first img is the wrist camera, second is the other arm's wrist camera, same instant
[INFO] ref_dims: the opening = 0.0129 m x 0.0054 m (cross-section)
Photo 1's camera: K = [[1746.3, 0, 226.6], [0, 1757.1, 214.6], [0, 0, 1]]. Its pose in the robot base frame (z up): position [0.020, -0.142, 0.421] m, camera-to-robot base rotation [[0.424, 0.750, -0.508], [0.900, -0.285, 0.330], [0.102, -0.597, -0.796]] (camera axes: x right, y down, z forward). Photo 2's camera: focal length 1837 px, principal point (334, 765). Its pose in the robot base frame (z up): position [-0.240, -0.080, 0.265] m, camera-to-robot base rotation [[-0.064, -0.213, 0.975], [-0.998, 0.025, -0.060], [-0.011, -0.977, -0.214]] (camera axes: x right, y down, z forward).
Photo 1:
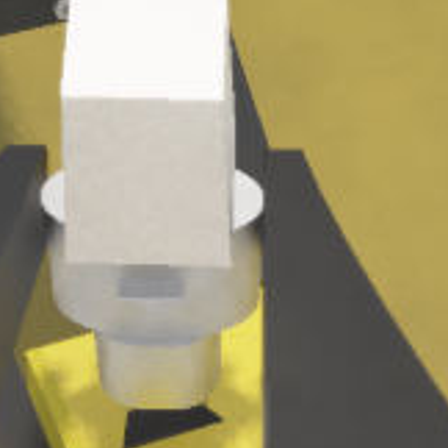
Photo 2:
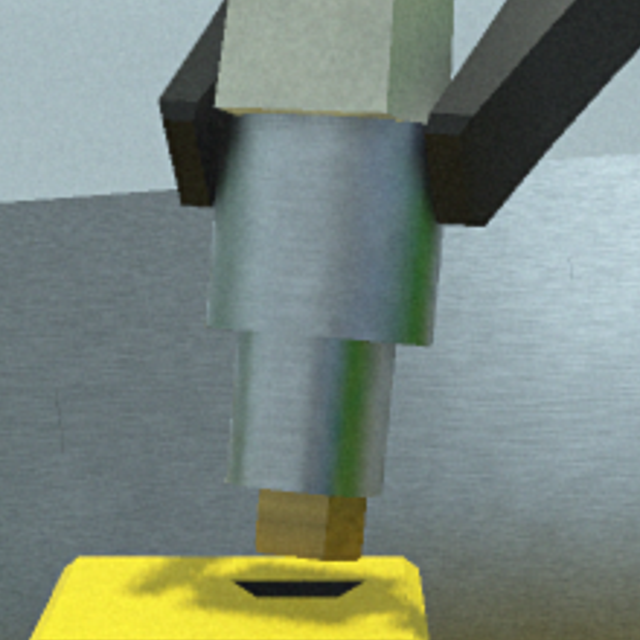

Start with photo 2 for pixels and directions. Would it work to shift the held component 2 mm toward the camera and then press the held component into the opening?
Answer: Not yet. That move goes the wrong way. Tilt the held component's rear end 5° left and 10° toward the camera, pivoting on its tip. Twist it 23° counterclockwise, as seen from its rear end. Move the held component 2 mm away from the camera. Then guide it straight in.
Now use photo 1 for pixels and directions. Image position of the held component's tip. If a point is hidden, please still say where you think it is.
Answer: (160, 388)
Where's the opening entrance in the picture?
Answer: (166, 418)
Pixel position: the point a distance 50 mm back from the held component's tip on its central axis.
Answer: (149, 121)
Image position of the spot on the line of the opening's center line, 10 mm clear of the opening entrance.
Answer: (166, 362)
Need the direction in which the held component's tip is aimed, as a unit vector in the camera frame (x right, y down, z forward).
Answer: [-0.01, 0.57, 0.82]
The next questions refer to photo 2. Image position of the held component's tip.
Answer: (298, 555)
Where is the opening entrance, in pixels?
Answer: (298, 588)
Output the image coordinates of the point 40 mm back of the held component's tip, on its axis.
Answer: (336, 100)
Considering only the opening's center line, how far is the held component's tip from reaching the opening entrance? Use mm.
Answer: 4 mm
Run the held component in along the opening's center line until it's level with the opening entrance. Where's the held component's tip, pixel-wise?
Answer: (298, 594)
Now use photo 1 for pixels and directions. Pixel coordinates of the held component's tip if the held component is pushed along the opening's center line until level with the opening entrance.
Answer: (160, 408)
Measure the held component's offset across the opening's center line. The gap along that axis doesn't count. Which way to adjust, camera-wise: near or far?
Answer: Near.
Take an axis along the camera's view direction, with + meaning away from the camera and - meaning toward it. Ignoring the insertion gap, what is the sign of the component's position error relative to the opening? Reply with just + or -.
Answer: +
